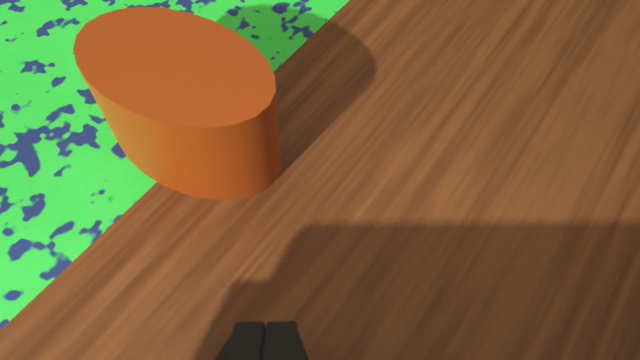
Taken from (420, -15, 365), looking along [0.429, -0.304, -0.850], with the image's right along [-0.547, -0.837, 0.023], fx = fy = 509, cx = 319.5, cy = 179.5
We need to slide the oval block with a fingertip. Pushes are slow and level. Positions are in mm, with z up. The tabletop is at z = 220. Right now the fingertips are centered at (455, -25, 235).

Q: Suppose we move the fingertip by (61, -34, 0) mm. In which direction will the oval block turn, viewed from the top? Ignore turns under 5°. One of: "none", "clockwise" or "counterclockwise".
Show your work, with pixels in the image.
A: The push goes from (266, 334) to (261, 117).
In the image, it goes mostly up.
The center of mass is at (186, 106). Projected to the push's height, it's at (188, 114).
The push's line passes right of the center of mass.
Pushing up, right of the center of mass, turns it counterclockwise.
Answer: counterclockwise
